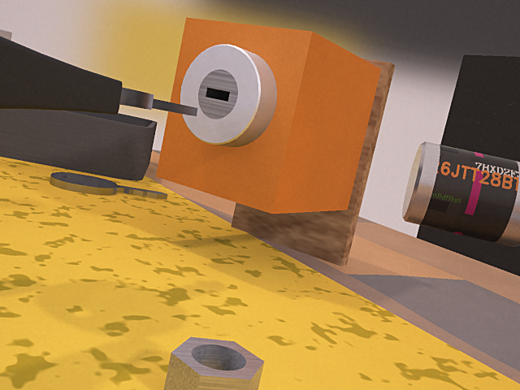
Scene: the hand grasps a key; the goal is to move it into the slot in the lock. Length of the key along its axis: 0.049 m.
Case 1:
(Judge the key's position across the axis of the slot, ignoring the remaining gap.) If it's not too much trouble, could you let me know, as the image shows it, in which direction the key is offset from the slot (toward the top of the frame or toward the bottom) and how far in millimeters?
Toward the bottom of the frame, 5.9 mm
